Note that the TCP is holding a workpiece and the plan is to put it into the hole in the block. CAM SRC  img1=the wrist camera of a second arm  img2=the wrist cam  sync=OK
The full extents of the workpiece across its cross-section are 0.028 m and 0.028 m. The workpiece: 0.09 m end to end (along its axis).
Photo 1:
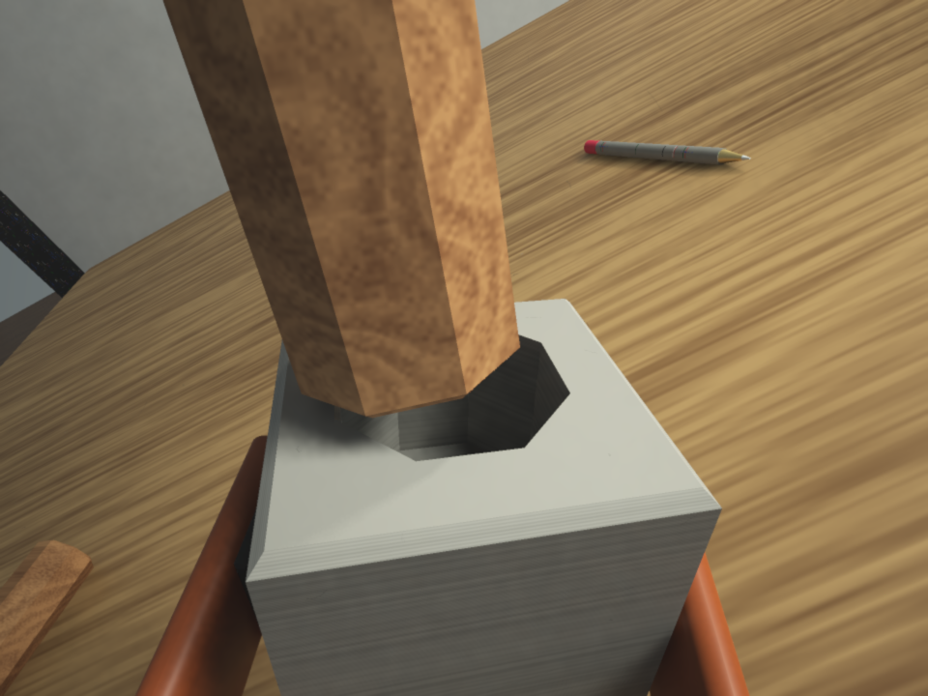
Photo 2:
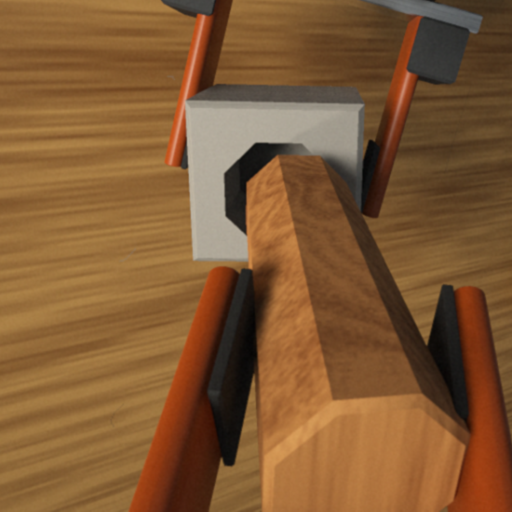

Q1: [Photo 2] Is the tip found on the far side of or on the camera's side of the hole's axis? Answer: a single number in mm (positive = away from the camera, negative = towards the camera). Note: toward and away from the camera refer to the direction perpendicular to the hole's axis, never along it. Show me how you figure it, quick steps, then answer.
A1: Photo 2: tip at (296, 199), hole at (278, 195)
Photo 1: tip at (411, 357), hole at (448, 376)
Let g be the gap along the axis, d the offset away from photo 2's camera, and s the offset to the right in photo 2
s ≈ 5.1 mm
In photo 2 it looks -0.2 mm out along the axis: 0.31 g + 0.95 d - 0.05 s = -0.2
In photo 1 it looks 2.6 mm out along the axis: 0.81 g + 0.59 d + 0.02 s = 2.6
Solving: g = 4.0 mm, d = -1.2 mm
=> -1.2

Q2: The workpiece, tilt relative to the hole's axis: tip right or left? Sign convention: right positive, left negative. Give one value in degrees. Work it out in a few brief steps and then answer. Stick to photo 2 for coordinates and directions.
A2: Tip at (296, 199)
50 mm back along its center line: (323, 305)
If it were straight, that would be at (282, 279)
The difference has a component of 45.9 px right
At about 5.03 px/mm, that's 45.9 / 5.03 = 9.1 mm
Its back end leans asin(9.1 / 50) = 10° that way, so its tip points left
=> -10

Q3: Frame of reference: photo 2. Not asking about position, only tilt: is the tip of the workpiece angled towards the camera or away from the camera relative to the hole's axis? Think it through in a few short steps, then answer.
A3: Tip at (296, 199)
50 mm back along its center line: (323, 305)
If it were straight, that would be at (282, 279)
The difference has a component of 19.9 px away from the camera
At about 4.58 px/mm, that's 19.9 / 4.58 = 4.3 mm
Its back end leans asin(4.3 / 50) = 5° that way, so its tip points towards the camera
=> towards
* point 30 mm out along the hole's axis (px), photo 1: (450, 161)
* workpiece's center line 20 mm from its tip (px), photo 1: (377, 213)
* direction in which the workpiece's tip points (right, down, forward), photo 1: [0.16, 0.88, 0.46]
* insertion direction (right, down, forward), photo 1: [-0.02, 0.84, 0.54]
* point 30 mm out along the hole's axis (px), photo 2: (268, 234)
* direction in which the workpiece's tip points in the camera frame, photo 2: [-0.18, -0.38, 0.91]
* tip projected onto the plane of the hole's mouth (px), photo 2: (296, 195)
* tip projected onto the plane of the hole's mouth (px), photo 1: (412, 381)

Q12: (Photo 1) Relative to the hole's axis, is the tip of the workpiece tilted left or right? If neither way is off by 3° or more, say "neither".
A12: right

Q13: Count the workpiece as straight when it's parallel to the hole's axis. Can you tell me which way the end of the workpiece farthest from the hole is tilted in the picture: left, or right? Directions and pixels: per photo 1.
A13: Left
